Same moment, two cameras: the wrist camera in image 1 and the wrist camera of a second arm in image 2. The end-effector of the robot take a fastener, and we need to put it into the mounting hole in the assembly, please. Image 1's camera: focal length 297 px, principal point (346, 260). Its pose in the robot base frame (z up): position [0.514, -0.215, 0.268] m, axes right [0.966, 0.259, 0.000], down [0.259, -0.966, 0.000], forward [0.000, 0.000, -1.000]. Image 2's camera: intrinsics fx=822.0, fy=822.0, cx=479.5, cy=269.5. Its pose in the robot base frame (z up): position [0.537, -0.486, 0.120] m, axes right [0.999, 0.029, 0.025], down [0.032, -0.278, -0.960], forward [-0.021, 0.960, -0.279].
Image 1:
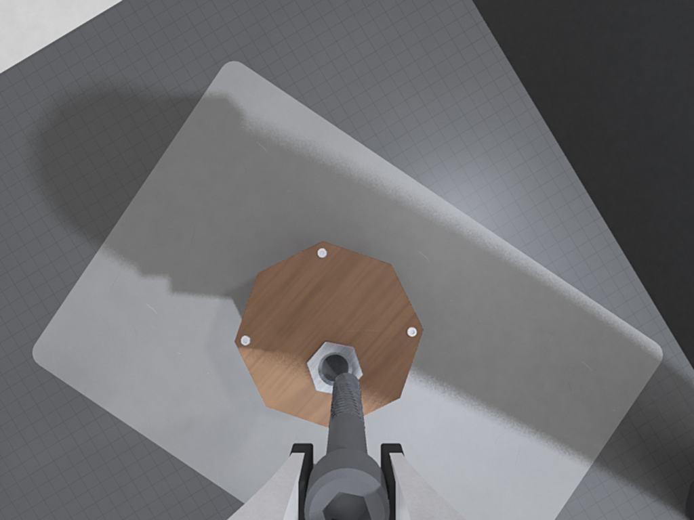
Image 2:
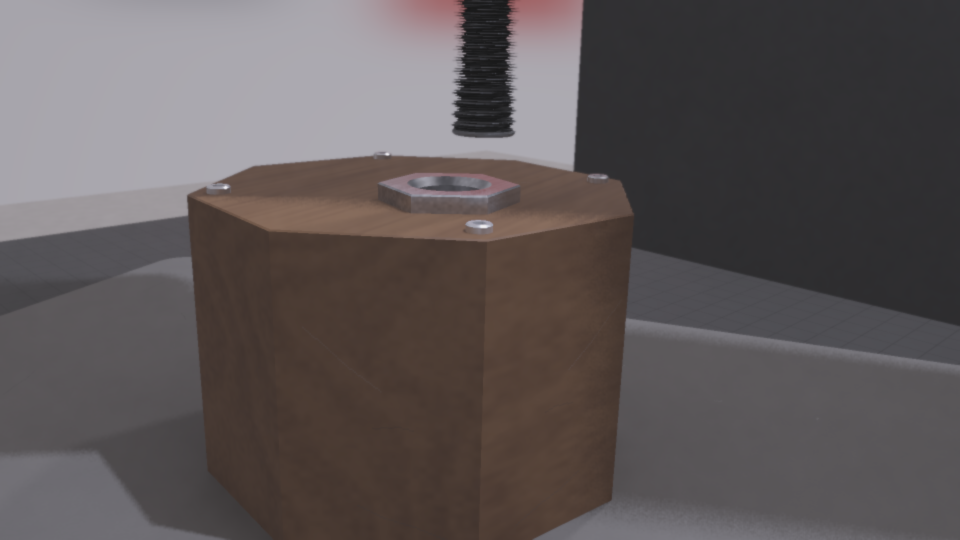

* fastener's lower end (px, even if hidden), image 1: (346, 385)
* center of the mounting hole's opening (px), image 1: (335, 369)
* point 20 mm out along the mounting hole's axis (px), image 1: (333, 382)
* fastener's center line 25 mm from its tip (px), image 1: (346, 407)
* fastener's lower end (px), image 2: (483, 134)
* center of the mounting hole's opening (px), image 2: (449, 183)
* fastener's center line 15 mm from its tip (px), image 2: (485, 71)
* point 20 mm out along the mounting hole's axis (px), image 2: (450, 102)
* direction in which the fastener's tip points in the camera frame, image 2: [-0.03, 0.96, 0.28]
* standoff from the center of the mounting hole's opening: 13 mm
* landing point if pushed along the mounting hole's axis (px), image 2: (481, 186)
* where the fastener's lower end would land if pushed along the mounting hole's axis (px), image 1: (346, 376)
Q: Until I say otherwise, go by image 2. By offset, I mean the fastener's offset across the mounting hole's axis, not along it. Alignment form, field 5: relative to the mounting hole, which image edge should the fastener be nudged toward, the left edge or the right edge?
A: Left edge
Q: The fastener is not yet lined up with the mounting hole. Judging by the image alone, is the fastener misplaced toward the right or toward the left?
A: Toward the right
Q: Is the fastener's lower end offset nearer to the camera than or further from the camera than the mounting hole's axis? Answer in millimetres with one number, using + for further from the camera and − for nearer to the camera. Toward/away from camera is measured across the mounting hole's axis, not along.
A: -3
